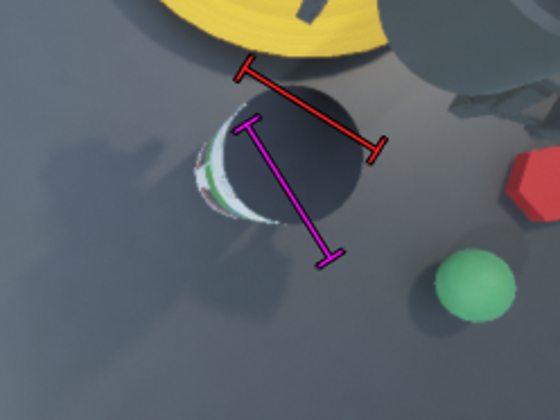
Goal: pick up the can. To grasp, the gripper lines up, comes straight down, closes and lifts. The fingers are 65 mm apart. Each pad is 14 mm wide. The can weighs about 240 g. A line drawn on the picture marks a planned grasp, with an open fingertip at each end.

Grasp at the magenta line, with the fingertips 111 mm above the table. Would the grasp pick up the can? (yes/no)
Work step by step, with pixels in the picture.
Open fingertips: [246, 124] and [330, 258]
Way in: a finger hits the can at [240, 125].
Answer: no
